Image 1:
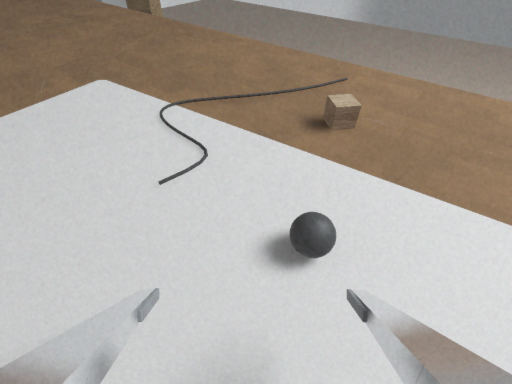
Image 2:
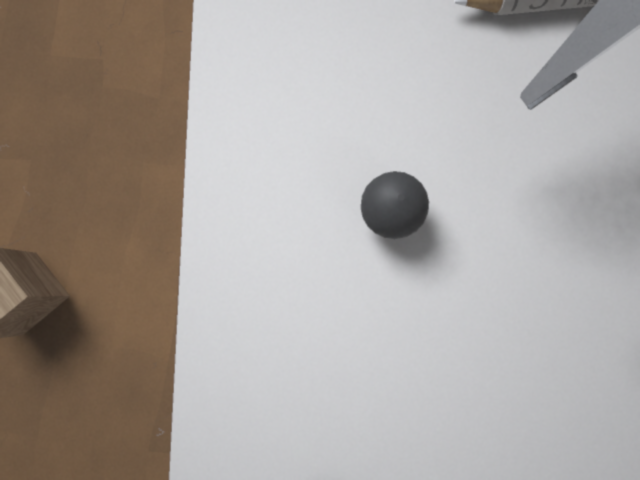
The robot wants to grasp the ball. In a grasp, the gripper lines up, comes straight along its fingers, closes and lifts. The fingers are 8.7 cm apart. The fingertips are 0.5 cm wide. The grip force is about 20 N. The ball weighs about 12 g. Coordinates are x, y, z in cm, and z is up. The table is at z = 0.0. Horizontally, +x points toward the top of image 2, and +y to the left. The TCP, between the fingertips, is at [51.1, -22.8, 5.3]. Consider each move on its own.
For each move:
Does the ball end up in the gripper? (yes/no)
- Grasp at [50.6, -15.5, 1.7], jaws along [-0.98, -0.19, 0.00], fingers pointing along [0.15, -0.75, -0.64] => yes
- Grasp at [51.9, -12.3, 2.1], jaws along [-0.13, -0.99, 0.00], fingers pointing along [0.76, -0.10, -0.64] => no
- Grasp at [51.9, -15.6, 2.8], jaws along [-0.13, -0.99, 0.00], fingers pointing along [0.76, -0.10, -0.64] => no
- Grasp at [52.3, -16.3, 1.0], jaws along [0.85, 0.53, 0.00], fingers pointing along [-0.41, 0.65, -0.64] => no
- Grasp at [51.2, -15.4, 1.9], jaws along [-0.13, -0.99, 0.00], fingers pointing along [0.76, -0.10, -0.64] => yes
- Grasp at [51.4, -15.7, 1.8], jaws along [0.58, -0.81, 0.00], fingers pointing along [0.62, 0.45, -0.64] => yes
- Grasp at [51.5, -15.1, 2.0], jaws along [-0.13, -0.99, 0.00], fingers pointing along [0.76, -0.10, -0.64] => yes
